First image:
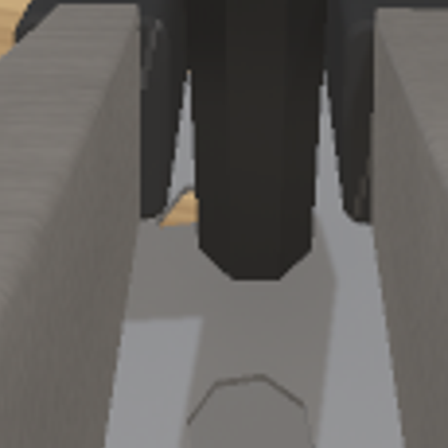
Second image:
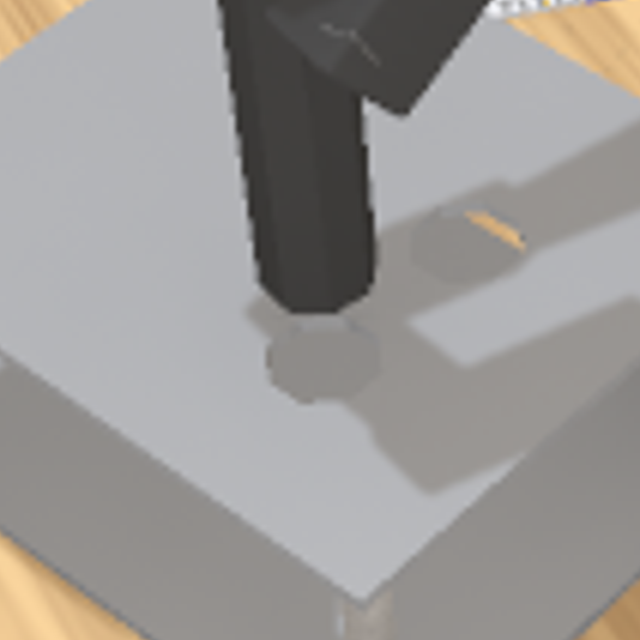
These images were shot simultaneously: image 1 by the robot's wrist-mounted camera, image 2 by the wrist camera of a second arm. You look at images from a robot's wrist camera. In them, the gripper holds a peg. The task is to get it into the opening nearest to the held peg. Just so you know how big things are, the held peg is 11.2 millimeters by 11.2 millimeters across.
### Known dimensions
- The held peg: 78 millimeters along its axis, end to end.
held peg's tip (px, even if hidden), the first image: [255, 230]
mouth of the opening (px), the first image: [214, 231]
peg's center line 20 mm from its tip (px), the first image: [255, 123]
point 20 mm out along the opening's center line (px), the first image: [210, 130]
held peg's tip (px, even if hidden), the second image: [318, 276]
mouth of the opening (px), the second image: [324, 359]
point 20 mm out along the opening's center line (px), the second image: [306, 217]
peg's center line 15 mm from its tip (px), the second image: [305, 167]
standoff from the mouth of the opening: 6 mm
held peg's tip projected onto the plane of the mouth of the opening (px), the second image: [324, 321]
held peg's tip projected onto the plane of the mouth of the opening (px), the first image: [254, 260]
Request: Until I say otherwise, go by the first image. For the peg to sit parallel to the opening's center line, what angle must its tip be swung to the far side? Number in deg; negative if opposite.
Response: 0
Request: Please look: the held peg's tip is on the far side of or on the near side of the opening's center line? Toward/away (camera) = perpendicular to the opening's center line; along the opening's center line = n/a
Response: near side
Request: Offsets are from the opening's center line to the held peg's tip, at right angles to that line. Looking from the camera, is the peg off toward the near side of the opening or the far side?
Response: Near side
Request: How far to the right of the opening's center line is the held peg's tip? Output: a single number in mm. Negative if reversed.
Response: 4
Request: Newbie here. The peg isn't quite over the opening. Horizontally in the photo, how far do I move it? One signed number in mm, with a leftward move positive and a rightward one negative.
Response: +4 mm
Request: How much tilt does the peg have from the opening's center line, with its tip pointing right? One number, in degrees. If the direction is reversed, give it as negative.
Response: 0
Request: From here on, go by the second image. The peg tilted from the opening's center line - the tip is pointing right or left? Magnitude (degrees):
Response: 0°
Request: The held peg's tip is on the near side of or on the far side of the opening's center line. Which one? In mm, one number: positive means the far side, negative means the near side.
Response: 5
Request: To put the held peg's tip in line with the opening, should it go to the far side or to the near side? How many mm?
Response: 5 mm to the near side
